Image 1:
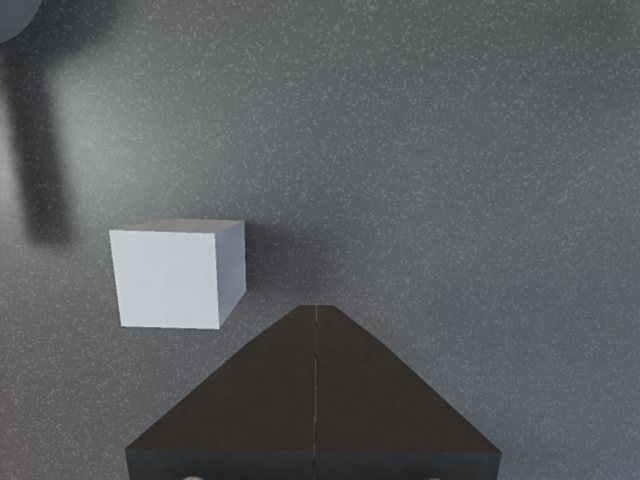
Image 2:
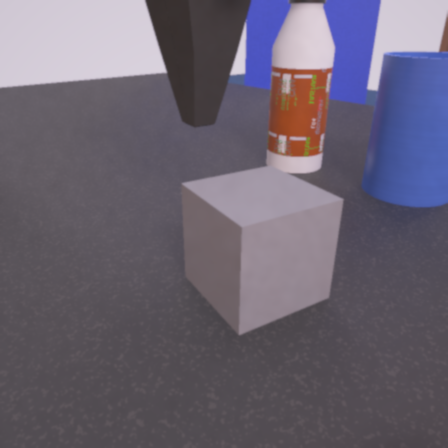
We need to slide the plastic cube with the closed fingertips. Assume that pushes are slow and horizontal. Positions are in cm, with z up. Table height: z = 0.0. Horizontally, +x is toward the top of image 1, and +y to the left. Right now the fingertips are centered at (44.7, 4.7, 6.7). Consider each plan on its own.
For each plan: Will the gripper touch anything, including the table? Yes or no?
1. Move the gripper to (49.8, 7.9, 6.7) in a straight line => No
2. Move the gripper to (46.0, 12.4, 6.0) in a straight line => No
